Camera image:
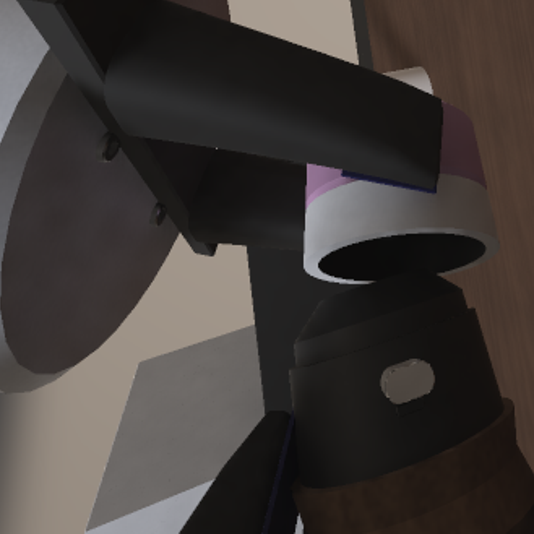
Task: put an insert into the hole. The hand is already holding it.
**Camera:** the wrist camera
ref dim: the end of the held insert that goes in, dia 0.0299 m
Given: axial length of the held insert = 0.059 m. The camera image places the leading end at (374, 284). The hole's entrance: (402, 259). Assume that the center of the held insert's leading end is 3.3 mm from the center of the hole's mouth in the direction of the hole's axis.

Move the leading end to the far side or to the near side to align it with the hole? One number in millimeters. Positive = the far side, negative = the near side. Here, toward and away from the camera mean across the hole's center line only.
-0.2

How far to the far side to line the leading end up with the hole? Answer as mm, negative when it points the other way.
-0.2

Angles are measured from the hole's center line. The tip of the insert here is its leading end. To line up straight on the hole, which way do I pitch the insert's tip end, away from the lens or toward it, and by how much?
Away from the lens, 8.9°

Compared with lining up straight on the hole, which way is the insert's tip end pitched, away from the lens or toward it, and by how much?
Toward the lens, 8.9°

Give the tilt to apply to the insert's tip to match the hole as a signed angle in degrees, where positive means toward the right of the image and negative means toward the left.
+9.7°

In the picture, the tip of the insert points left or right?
left

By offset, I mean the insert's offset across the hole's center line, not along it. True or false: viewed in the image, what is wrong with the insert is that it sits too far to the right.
False

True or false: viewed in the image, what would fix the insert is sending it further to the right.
True
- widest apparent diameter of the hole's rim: 168 px
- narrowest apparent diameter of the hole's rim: 45 px
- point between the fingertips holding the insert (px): (418, 458)
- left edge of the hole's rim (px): (318, 268)
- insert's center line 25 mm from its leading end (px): (414, 484)
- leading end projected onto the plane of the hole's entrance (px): (372, 263)
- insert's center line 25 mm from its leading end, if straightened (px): (385, 496)
